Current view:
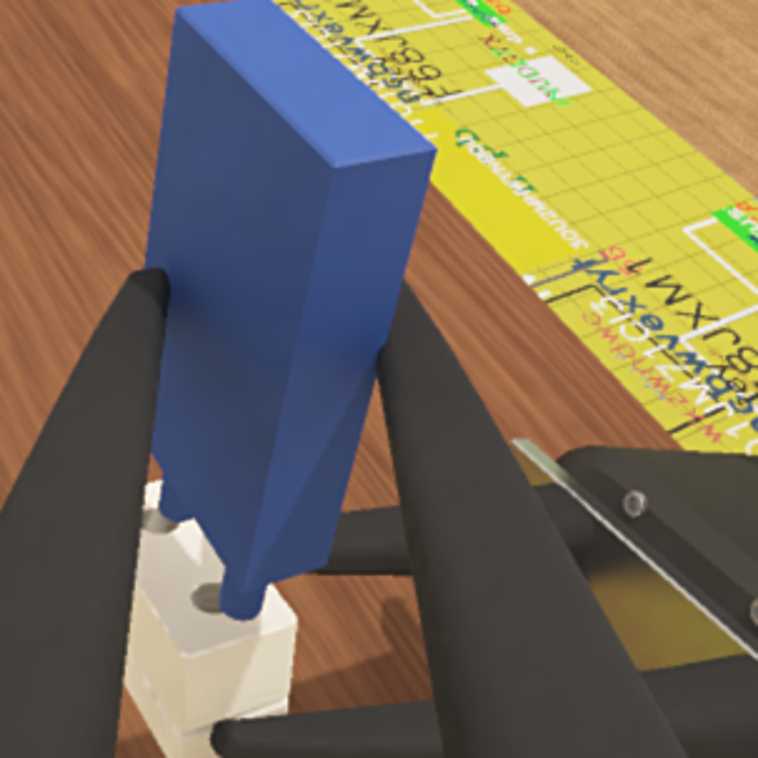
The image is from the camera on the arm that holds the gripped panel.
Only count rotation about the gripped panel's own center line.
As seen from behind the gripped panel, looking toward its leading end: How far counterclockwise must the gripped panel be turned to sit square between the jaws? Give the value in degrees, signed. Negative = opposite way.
-29.1

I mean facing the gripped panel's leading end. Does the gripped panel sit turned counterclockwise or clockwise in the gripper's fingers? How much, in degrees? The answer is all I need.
Clockwise, 29.1 degrees

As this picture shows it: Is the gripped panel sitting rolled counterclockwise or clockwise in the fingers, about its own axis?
Counterclockwise
